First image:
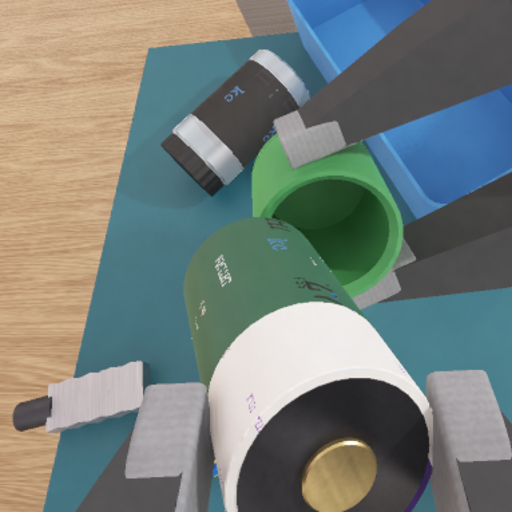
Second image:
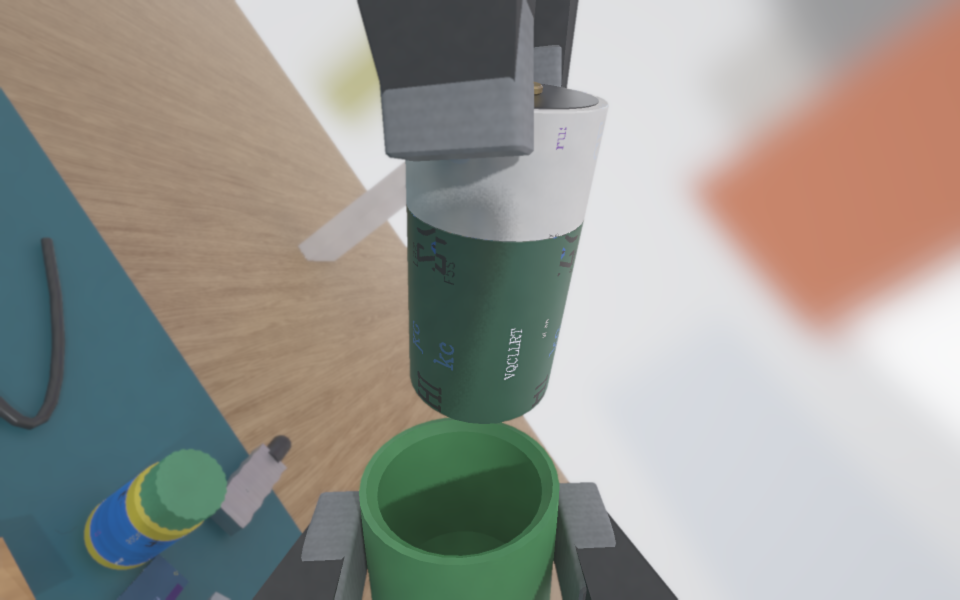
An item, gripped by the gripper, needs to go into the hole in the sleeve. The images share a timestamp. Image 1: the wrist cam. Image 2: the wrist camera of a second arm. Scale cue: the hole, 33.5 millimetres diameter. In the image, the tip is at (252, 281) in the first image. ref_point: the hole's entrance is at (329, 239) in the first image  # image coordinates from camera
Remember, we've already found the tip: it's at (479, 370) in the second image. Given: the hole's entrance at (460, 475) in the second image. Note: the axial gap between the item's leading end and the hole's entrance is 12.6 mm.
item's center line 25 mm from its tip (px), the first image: (277, 337)
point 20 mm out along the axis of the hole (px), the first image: (342, 284)
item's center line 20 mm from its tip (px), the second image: (486, 301)
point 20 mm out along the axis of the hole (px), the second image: (458, 390)
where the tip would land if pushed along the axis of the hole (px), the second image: (479, 415)
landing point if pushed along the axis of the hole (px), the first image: (252, 252)

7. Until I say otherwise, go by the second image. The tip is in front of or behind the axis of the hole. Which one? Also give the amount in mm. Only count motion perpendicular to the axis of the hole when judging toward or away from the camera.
20.4 mm behind

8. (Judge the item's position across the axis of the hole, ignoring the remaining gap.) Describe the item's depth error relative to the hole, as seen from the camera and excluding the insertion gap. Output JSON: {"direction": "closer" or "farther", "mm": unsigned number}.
{"direction": "farther", "mm": 20.4}

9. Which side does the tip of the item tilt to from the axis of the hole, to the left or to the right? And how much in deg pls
4° left

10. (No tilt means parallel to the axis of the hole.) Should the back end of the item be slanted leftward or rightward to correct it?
It should be slanted leftward.

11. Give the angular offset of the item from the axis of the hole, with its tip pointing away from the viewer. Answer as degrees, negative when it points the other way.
13

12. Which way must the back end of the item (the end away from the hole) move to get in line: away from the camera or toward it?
Away from the camera
